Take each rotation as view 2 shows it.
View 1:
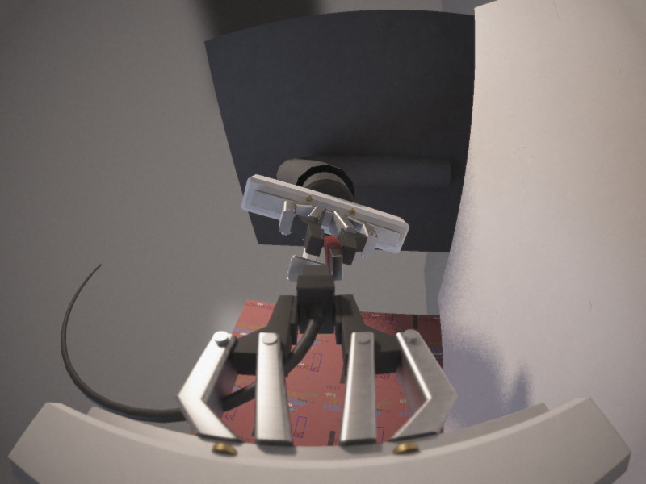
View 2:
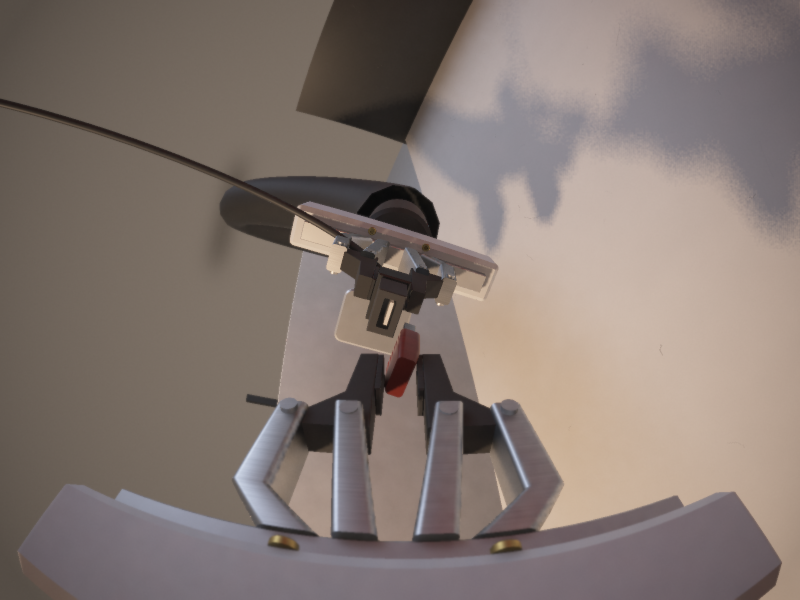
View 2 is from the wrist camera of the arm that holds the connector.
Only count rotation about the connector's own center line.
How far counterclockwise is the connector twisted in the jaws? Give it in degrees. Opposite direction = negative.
-20
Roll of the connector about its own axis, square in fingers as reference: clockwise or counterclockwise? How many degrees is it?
Clockwise, 20 degrees
